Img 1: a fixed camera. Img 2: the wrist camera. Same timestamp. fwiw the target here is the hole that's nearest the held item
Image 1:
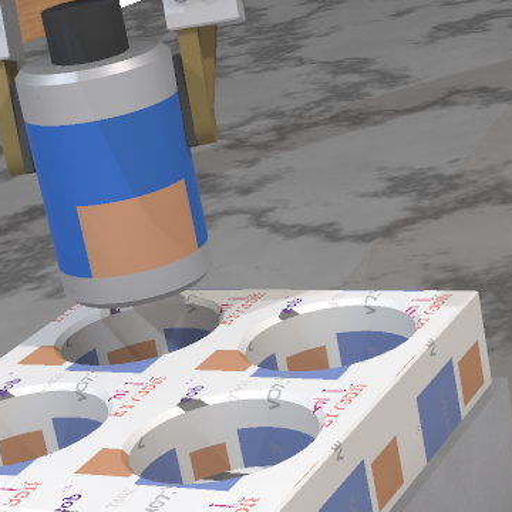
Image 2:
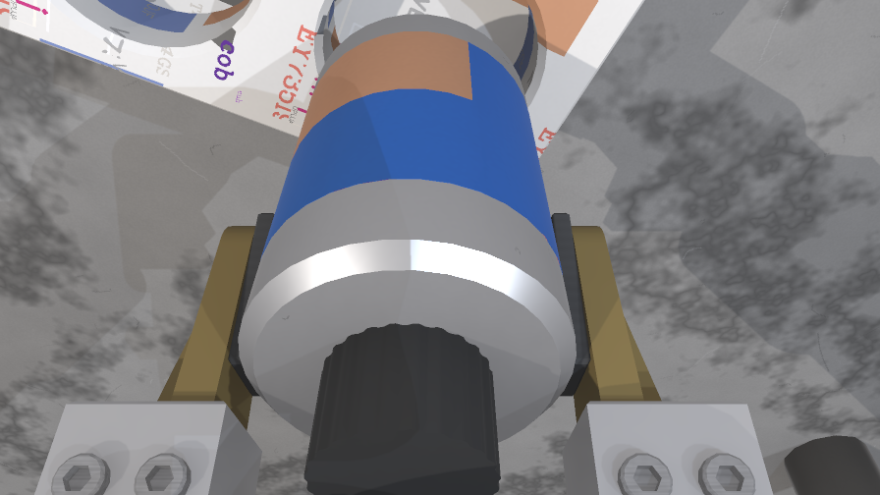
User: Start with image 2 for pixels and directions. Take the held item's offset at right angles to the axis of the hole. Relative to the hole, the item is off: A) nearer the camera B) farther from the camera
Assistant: B

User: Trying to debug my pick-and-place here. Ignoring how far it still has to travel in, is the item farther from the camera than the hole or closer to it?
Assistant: Farther

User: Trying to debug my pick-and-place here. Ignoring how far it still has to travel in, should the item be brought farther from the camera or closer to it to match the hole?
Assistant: Closer

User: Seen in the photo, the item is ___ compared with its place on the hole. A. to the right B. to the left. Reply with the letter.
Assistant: B
